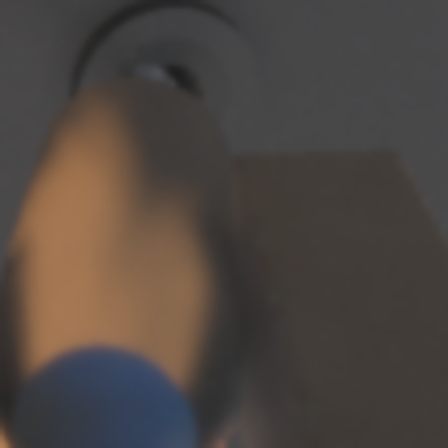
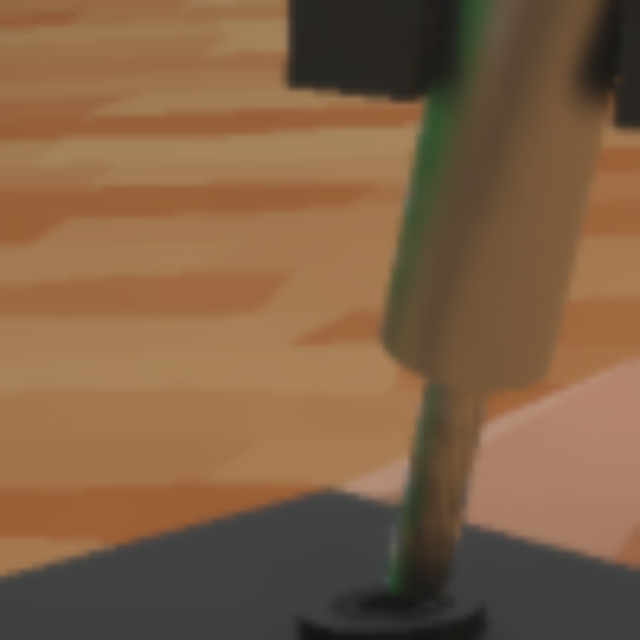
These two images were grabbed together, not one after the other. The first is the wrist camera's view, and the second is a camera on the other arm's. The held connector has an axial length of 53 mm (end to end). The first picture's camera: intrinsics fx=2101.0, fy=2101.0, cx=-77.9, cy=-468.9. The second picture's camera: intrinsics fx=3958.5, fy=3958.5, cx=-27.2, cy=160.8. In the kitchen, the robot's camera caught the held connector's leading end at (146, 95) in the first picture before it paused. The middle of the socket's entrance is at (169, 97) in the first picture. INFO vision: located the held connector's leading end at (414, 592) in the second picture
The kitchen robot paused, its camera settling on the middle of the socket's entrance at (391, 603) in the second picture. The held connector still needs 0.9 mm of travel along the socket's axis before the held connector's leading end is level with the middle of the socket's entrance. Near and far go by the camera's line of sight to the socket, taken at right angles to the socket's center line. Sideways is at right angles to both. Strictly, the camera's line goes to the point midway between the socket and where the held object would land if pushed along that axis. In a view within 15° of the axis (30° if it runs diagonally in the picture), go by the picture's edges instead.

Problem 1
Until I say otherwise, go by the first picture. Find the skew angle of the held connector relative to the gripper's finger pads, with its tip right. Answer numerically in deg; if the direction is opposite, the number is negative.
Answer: 8

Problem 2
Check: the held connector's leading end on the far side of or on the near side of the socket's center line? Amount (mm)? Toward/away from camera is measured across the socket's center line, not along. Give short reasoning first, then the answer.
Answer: The first picture: tip at (146, 95), socket at (169, 97)
The second picture: tip at (414, 592), socket at (391, 603)
Let g be the gap along the axis, d the offset away from the first picture's camera, and s the offset to the right in the first picture
s ≈ -1.2 mm
In the first picture it looks -0.8 mm out along the axis: 0.51 g + 0.86 d + 0.01 s = -0.8
In the second picture it looks 0.5 mm out along the axis: 0.96 g + 0.27 d - 0.08 s = 0.5
Solving: g = 0.8 mm, d = -1.4 mm
Answer: 1.4 mm to the near side

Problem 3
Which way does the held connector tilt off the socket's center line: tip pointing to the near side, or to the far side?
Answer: Far side

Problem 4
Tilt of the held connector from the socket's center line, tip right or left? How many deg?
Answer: 9° right
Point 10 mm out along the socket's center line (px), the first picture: (218, 173)
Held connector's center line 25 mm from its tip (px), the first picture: (131, 214)
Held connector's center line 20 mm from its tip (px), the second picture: (471, 318)
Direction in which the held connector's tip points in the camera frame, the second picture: [-0.12, 0.88, 0.45]
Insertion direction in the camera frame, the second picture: [0.09, 0.98, 0.17]
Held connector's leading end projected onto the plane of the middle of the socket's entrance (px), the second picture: (415, 606)
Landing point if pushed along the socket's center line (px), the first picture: (142, 89)

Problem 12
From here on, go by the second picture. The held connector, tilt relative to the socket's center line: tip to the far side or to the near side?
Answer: Far side

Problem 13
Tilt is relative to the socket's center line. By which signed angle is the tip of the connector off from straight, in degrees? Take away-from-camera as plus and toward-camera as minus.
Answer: +17°

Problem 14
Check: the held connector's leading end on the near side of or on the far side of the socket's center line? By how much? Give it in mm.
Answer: 1.1 mm to the near side
